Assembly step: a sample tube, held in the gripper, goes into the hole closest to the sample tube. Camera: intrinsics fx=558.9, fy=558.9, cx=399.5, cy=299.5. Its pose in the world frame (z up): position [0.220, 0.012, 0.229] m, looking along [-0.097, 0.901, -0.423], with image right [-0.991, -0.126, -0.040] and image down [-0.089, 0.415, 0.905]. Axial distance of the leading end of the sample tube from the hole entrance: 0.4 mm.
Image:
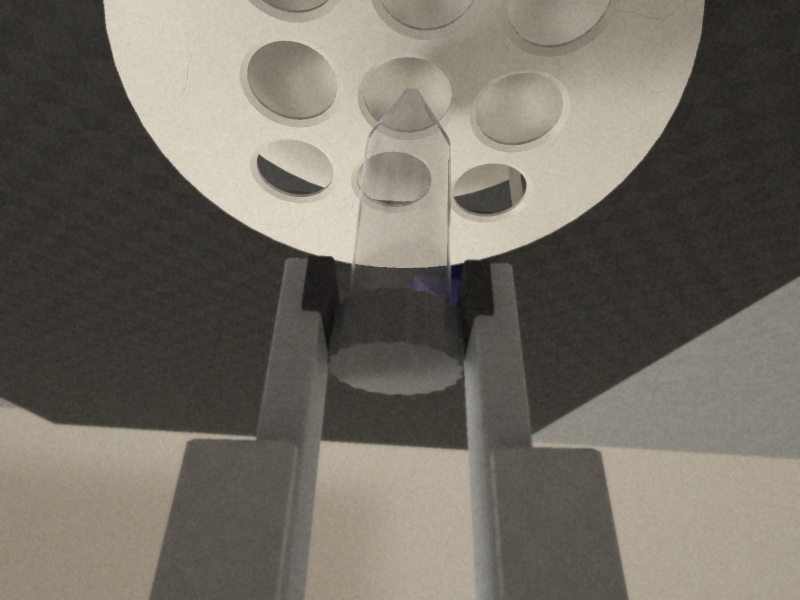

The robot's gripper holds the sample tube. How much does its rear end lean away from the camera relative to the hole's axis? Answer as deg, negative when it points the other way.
4
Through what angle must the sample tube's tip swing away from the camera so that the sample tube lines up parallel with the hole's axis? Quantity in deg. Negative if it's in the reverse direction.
4
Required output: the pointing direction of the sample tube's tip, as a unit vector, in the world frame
[-0.02, 0.08, -1.00]
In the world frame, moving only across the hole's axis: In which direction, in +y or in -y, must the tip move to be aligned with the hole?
+y
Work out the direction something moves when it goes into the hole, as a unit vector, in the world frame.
[0.00, 0.16, -0.99]
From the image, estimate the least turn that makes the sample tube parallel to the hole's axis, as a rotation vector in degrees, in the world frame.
[5, -1, 0]
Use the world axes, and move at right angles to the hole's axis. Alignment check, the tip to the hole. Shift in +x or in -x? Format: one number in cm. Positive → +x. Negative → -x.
0.09
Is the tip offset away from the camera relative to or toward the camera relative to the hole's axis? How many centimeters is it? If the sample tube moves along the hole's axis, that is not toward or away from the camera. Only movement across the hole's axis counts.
0.16 cm toward
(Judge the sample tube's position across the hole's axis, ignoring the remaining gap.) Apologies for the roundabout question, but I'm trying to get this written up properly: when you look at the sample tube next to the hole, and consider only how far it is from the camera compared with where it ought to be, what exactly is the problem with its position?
It's too close to the camera
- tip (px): [411, 96]
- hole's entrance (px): [407, 100]
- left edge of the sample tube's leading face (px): [401, 96]
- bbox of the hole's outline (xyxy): [364, 59, 451, 135]
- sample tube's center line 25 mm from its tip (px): [407, 155]
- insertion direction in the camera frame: [0.02, -0.83, 0.56]
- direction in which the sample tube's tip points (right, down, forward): [0.05, -0.87, 0.50]
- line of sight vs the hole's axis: 36°
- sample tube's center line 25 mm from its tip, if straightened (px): [410, 150]
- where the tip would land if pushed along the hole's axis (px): [411, 95]
